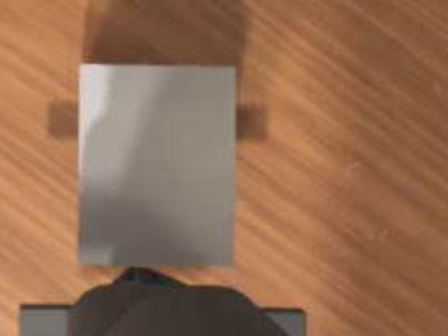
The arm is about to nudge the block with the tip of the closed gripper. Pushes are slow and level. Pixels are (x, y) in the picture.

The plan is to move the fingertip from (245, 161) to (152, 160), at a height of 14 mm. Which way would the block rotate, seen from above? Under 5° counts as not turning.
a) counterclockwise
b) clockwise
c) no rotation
c
